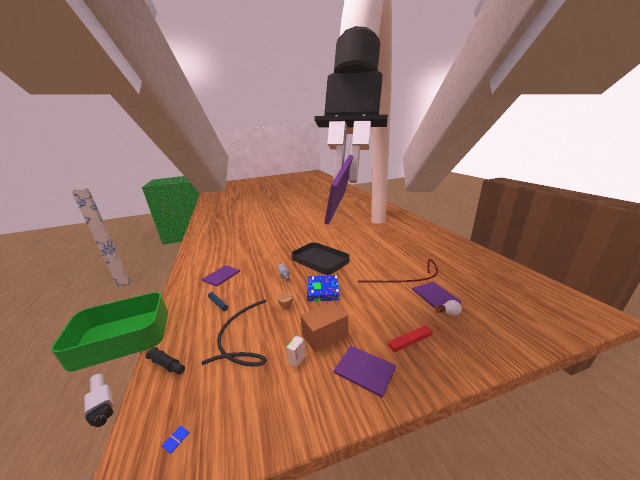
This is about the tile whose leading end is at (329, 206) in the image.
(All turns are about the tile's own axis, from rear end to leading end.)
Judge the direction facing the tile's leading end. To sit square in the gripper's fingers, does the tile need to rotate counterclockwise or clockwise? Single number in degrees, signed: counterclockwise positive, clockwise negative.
12.3

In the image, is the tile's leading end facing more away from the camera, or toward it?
Toward

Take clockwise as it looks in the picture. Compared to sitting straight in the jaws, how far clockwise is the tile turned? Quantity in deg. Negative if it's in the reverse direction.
12.3

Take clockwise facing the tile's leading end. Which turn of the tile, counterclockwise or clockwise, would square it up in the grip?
Counterclockwise
